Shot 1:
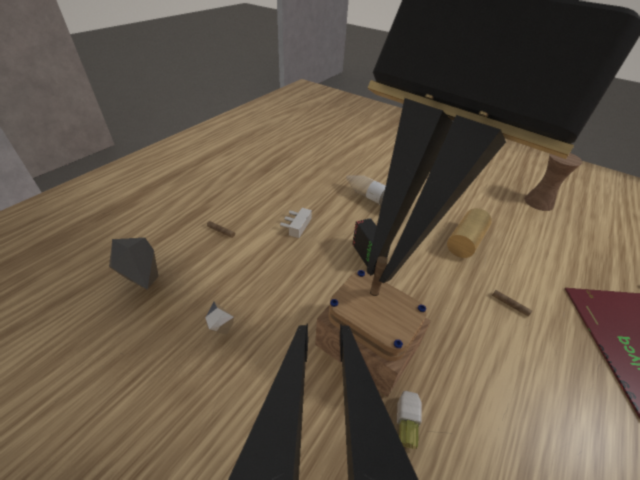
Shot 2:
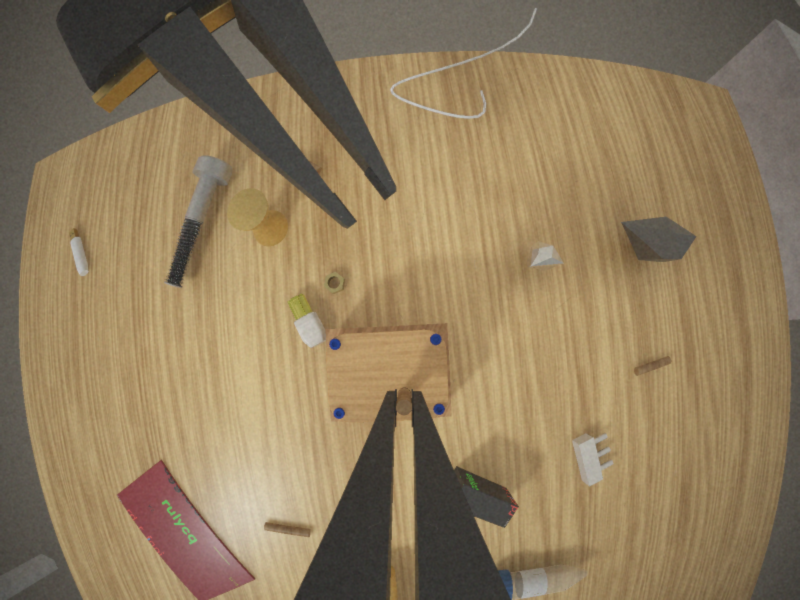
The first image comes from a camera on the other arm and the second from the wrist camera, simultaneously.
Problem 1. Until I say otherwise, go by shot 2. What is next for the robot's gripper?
It's lined up and straight, so slide it straight in.
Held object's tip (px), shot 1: (374, 291)
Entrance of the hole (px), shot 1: (374, 292)
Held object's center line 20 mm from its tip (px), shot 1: (379, 274)
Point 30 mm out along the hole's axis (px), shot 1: (380, 266)
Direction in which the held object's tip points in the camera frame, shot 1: [-0.04, 0.72, 0.69]
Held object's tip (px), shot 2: (404, 394)
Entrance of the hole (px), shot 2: (404, 394)
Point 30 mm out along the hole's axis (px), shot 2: (404, 404)
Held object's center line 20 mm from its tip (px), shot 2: (404, 401)
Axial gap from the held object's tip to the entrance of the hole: 1 mm
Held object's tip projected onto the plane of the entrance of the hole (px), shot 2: (404, 394)
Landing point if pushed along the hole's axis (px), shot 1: (374, 292)
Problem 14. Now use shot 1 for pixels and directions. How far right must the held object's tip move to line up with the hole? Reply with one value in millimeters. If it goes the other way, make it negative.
0
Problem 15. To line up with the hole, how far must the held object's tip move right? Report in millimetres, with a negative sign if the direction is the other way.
0
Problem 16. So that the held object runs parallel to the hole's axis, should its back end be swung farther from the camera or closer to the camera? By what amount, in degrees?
0°
